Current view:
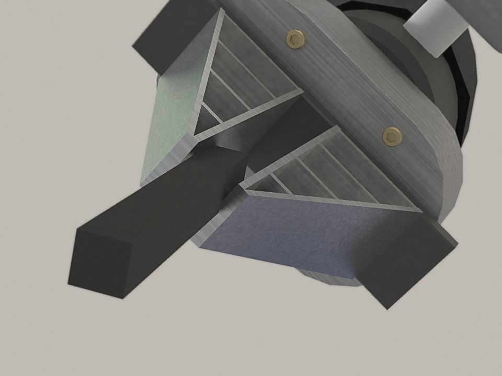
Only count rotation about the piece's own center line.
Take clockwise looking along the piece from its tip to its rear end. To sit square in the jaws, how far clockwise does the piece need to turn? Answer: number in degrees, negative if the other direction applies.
32
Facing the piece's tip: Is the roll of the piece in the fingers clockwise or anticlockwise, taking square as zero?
Anticlockwise
